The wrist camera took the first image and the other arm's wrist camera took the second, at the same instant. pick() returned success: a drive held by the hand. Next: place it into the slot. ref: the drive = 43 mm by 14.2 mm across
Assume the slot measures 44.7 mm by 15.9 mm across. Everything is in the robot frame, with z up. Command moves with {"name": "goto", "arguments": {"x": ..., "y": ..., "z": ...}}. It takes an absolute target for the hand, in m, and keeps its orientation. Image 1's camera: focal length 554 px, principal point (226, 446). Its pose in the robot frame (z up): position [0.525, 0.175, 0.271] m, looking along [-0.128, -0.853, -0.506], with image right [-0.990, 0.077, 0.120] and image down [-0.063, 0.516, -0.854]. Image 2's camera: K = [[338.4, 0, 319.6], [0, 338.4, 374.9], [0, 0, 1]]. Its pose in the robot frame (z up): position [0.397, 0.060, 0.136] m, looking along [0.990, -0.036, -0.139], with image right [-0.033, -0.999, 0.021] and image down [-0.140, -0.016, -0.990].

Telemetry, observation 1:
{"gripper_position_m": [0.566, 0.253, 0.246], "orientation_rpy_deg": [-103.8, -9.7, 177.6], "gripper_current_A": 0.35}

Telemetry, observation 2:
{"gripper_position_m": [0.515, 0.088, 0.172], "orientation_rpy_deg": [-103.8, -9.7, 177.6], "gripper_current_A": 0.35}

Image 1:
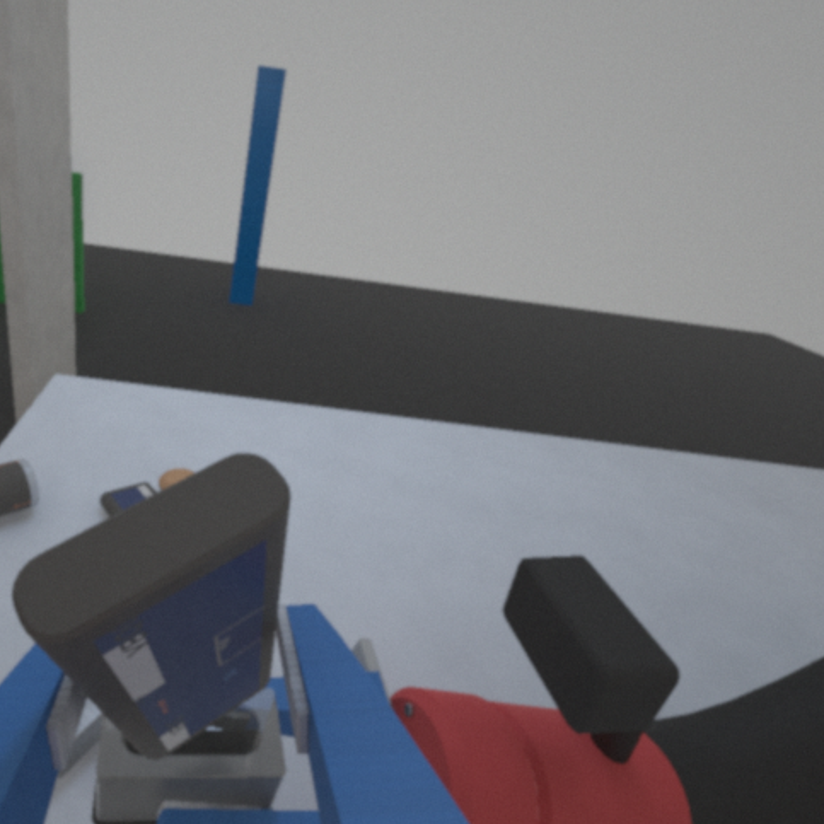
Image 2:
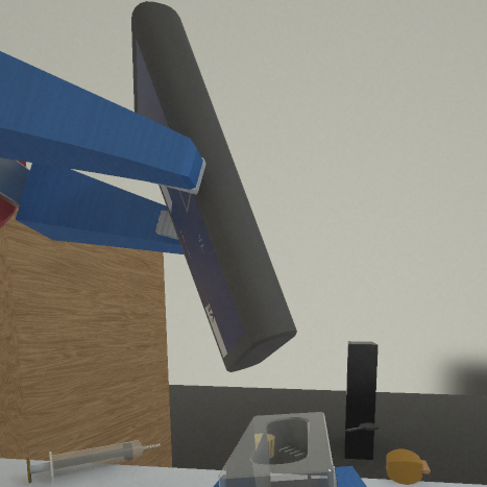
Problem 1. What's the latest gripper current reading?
0.35 A
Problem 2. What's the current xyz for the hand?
[0.515, 0.088, 0.172]
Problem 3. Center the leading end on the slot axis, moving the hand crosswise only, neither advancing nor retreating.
{"name": "goto", "arguments": {"x": 0.515, "y": 0.082, "z": 0.172}}
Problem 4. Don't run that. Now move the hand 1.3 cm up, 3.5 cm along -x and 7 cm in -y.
{"name": "goto", "arguments": {"x": 0.480, "y": 0.018, "z": 0.185}}
